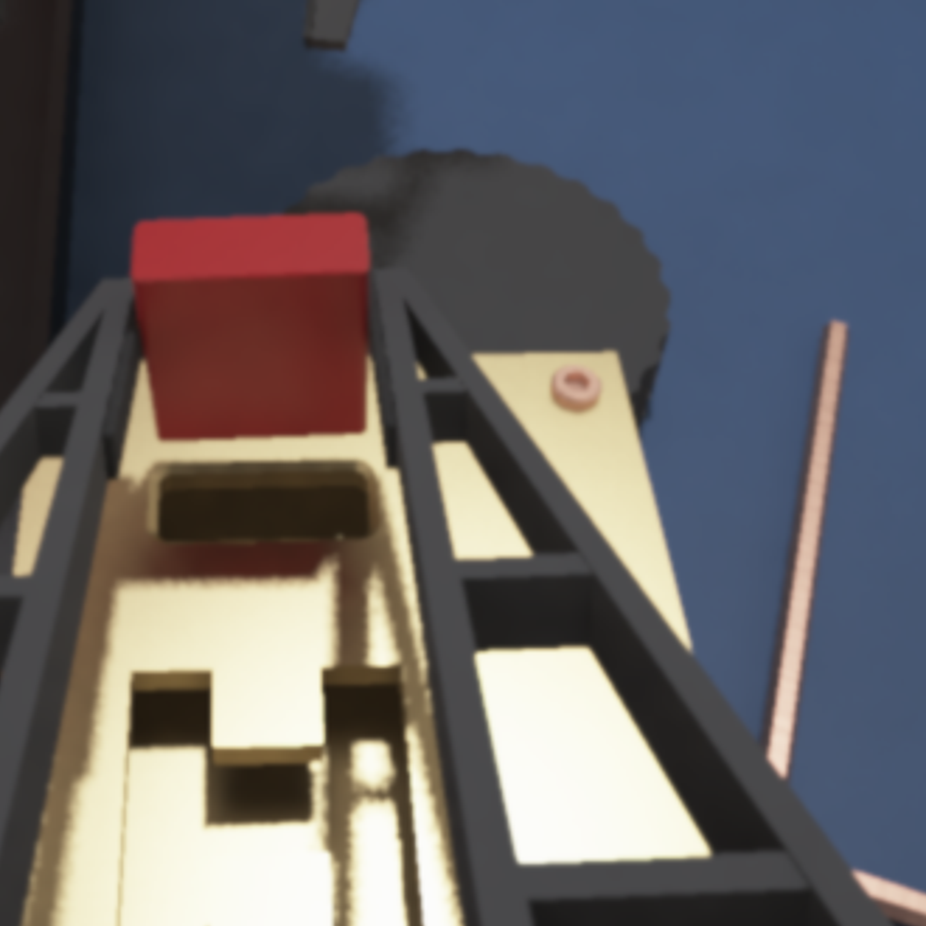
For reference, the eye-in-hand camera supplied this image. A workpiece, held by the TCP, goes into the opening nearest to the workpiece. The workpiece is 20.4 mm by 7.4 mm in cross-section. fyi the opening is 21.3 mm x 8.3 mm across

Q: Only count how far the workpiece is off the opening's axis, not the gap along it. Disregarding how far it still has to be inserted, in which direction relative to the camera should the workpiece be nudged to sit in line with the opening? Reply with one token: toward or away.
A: toward
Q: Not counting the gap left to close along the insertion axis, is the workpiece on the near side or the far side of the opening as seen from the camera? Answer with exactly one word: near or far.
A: far
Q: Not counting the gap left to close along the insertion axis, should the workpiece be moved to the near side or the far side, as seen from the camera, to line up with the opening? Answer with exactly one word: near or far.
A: near
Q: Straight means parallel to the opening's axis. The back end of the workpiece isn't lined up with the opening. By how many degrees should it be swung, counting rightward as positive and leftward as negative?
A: +2°
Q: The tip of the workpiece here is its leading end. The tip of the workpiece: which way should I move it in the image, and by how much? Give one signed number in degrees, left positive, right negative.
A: 2°
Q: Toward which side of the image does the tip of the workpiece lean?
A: Right
